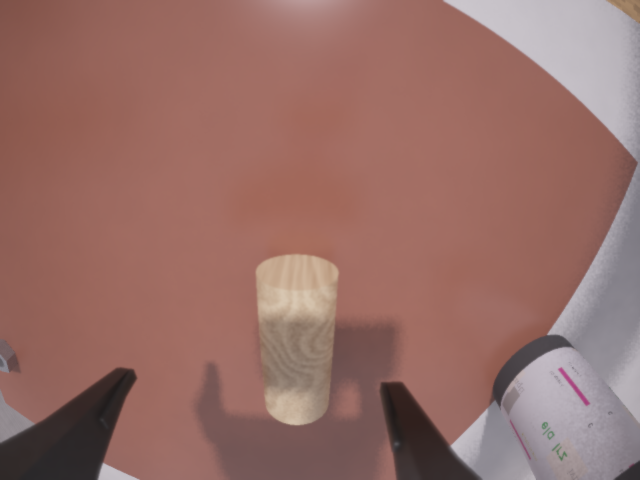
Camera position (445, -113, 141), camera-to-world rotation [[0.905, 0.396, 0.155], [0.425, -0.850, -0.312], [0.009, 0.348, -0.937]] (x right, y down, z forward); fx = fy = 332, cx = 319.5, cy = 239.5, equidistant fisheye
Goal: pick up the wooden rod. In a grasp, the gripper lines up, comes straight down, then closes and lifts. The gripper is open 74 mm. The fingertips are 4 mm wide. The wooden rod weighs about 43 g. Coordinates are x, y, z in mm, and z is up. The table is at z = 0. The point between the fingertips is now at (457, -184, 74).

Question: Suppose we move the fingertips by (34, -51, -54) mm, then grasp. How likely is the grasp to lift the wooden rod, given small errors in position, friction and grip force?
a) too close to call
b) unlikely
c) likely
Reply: c
